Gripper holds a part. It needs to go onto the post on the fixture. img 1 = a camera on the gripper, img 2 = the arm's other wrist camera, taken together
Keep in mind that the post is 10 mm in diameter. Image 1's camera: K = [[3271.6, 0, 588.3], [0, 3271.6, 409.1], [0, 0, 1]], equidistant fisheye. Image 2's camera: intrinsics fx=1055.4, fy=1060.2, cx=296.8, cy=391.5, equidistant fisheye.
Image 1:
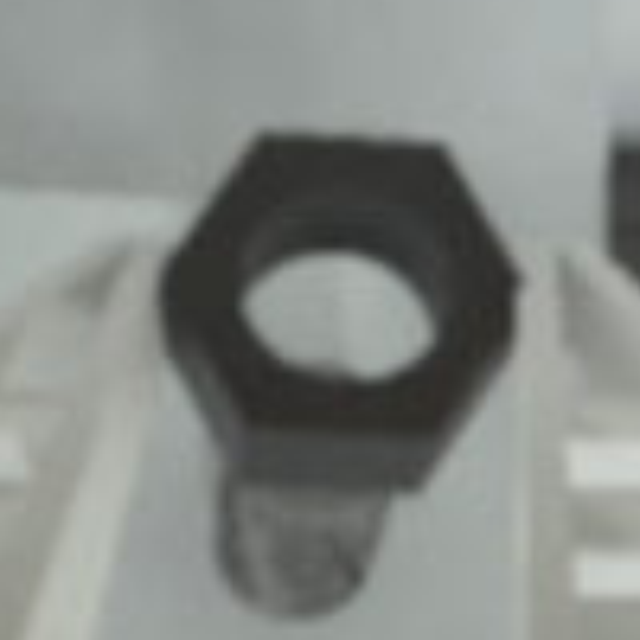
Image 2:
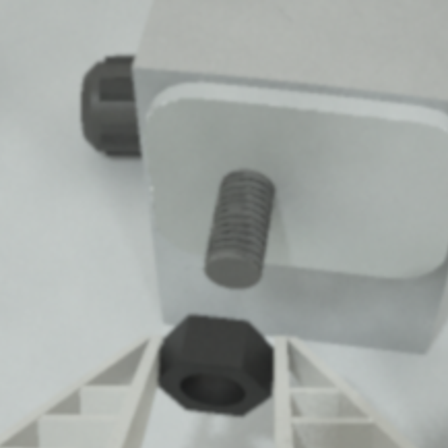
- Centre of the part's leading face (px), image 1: [333, 346]
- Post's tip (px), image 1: [316, 438]
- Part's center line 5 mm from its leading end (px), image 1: [341, 309]
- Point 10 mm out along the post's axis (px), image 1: [329, 372]
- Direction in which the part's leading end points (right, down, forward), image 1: [-0.15, 0.36, 0.92]
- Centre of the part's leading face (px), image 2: [220, 343]
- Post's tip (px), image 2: [232, 273]
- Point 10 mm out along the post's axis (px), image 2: [223, 325]
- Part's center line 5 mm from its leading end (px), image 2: [215, 370]
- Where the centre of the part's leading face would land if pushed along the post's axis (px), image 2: [232, 274]
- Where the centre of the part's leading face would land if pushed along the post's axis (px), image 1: [315, 438]
